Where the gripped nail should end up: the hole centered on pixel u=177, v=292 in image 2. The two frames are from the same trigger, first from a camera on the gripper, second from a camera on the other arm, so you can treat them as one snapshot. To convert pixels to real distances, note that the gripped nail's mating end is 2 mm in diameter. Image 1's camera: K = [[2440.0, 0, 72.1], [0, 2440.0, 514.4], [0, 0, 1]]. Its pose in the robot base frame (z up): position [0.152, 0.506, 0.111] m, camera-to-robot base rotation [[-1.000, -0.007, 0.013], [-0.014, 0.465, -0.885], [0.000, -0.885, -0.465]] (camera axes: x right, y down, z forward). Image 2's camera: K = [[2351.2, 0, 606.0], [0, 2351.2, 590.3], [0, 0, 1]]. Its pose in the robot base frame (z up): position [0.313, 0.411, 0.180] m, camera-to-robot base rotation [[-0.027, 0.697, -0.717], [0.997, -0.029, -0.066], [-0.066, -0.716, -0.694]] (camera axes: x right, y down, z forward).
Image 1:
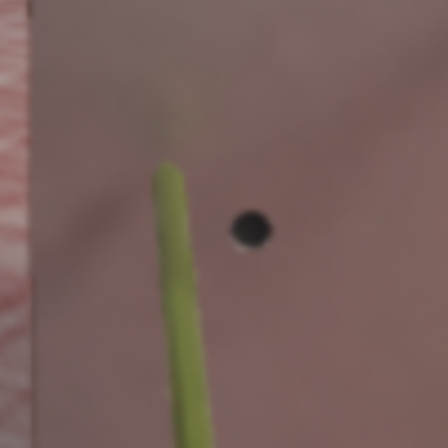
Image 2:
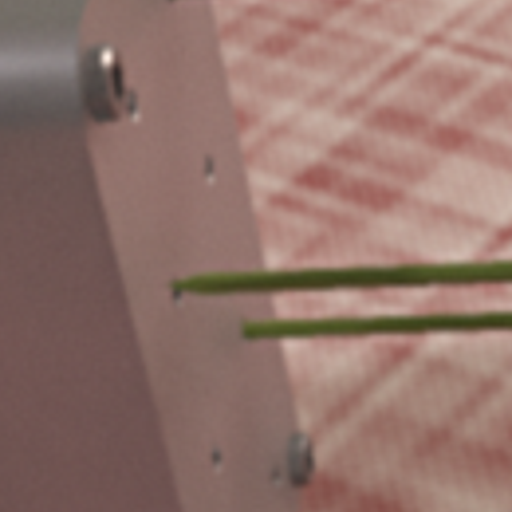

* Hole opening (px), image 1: [251, 231]
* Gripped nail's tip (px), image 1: [165, 163]
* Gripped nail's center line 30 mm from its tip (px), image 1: [185, 362]
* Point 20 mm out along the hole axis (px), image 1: [268, 358]
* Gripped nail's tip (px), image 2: [168, 285]
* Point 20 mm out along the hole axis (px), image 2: [396, 284]
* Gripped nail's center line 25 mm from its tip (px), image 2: [453, 274]
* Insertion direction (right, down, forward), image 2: [-1.00, 0.03, 0.07]
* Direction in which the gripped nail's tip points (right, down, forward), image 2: [-1.00, 0.03, 0.05]
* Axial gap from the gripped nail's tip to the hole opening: 1.0 mm
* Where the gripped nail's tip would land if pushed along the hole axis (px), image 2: [156, 286]
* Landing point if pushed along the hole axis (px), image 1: [165, 158]
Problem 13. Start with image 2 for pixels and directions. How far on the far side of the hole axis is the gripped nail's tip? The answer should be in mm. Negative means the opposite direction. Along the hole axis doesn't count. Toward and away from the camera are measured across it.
-7.4
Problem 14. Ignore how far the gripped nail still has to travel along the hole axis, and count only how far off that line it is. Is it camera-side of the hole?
Yes.
